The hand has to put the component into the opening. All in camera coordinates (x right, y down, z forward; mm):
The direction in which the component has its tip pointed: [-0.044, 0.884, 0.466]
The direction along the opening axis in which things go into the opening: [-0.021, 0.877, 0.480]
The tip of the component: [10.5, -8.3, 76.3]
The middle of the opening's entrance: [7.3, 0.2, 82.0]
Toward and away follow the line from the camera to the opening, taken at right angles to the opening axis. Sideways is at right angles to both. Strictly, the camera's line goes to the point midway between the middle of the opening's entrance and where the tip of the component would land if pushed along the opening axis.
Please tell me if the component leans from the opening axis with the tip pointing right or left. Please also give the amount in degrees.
Left, 1.2 degrees
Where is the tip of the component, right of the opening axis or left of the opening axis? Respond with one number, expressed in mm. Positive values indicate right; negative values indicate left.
3.1
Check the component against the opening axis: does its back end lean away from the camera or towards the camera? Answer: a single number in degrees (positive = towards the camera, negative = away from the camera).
-1.0
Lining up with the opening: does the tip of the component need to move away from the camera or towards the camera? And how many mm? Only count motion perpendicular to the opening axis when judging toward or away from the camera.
Away, 0.5 mm
